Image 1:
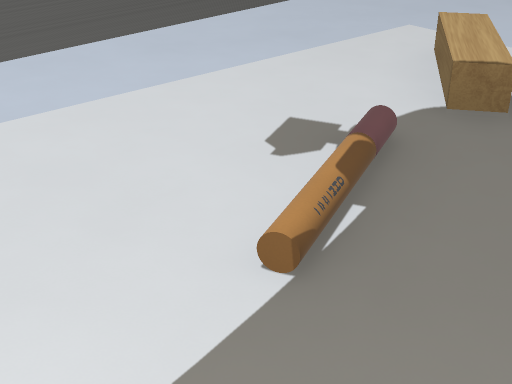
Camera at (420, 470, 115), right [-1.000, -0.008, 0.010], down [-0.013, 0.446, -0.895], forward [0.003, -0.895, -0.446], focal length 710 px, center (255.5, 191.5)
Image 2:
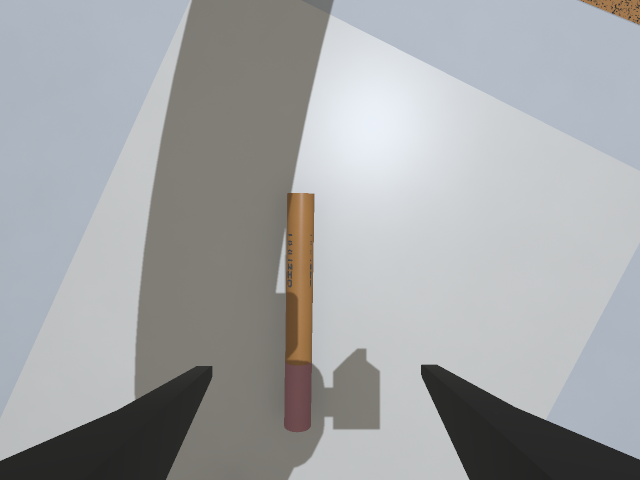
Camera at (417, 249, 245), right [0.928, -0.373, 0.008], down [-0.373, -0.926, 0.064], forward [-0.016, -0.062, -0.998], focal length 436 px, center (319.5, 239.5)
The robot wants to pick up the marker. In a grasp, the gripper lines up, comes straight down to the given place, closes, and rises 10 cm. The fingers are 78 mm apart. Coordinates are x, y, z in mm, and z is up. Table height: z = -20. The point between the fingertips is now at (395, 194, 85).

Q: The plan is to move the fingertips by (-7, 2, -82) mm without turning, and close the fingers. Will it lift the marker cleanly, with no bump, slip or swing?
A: No
